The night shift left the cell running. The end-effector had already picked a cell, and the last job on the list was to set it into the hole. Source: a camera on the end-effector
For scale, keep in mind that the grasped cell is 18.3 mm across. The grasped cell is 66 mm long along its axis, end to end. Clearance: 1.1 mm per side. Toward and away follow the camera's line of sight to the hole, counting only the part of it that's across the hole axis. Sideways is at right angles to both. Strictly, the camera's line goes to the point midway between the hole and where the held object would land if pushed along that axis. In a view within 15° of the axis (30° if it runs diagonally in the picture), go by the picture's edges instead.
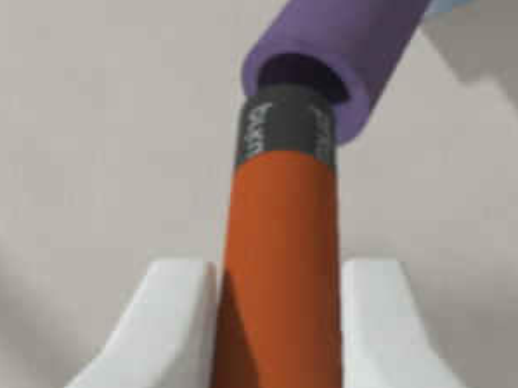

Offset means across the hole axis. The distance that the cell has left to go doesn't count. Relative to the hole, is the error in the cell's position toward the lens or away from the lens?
Toward the lens
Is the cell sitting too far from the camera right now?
No
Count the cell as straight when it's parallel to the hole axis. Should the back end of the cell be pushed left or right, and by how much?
Left, 19.3°
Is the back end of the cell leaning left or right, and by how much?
Right, 19.3°
